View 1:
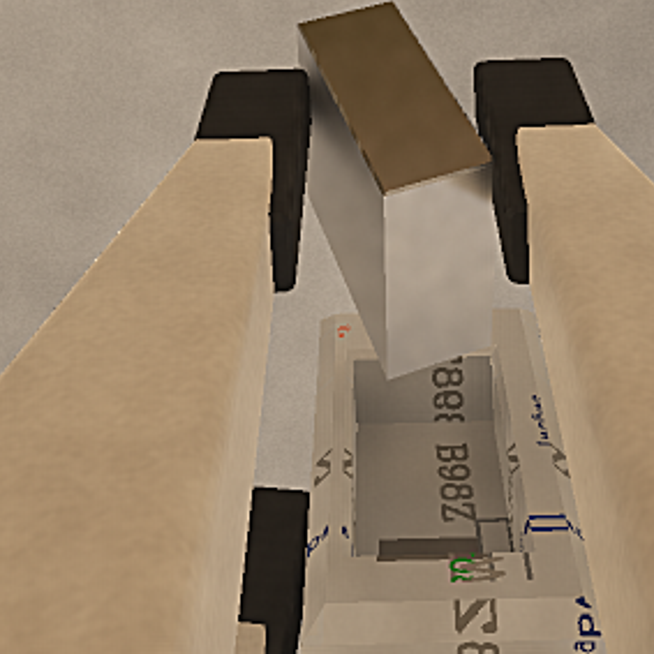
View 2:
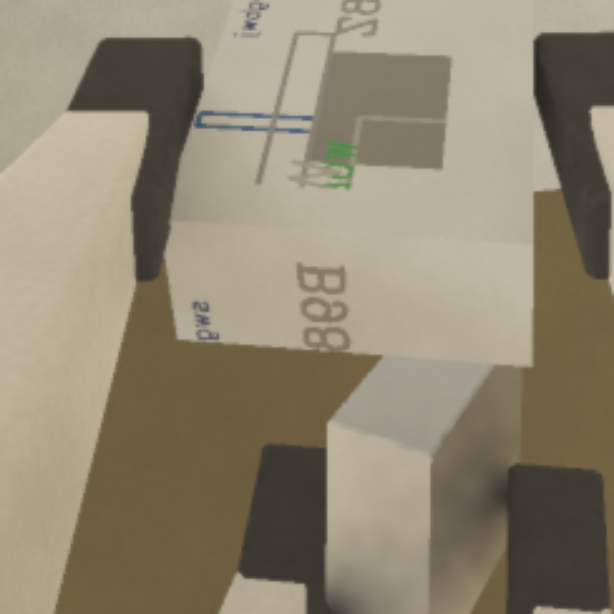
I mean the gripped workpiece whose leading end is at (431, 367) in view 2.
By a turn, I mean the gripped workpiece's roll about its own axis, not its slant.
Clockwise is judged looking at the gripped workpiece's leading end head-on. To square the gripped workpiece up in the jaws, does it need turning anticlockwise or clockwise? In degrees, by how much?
Anticlockwise, 19.4°

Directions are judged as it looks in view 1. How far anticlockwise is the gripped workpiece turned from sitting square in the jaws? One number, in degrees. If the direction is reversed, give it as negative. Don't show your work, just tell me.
19.4

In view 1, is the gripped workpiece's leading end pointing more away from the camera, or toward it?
Away

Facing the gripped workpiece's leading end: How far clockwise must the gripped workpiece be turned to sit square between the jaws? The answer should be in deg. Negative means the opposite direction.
-19.4
